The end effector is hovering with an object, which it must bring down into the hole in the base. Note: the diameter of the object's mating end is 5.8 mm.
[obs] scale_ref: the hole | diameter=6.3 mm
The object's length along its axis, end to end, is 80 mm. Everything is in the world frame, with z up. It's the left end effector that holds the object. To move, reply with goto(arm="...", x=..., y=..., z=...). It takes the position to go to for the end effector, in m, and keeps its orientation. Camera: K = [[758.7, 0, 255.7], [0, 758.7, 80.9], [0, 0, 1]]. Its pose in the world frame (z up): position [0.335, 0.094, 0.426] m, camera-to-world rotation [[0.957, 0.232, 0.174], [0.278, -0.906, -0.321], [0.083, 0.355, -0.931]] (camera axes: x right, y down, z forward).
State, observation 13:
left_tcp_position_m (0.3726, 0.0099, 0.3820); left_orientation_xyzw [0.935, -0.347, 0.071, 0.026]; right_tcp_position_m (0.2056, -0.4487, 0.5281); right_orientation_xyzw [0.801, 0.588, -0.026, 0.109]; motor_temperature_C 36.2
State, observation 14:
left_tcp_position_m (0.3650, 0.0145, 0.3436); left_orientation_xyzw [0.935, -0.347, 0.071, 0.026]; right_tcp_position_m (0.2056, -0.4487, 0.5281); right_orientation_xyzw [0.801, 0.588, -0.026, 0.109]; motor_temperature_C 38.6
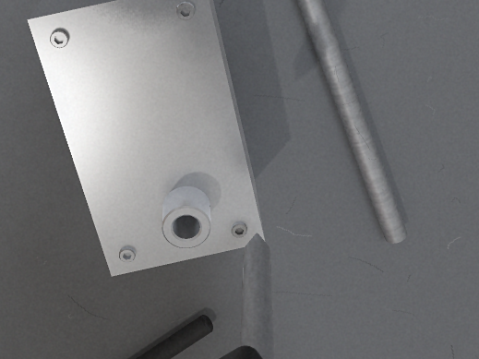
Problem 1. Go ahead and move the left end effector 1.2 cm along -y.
goto(arm="left", x=0.3650, y=0.0025, z=0.3436)
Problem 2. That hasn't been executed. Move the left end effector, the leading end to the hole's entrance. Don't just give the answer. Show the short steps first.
Now at (0.3650, 0.0145, 0.3436)
Move by (-0.0151, -0.0049, -0.0049)
x: 0.3650 - 0.0151 = 0.3499
y: 0.0145 - 0.0049 = 0.0096
z: 0.3436 - 0.0049 = 0.3387
Answer: goto(arm="left", x=0.3499, y=0.0096, z=0.3387)
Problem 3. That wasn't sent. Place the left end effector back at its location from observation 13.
goto(arm="left", x=0.3726, y=0.0099, z=0.3820)
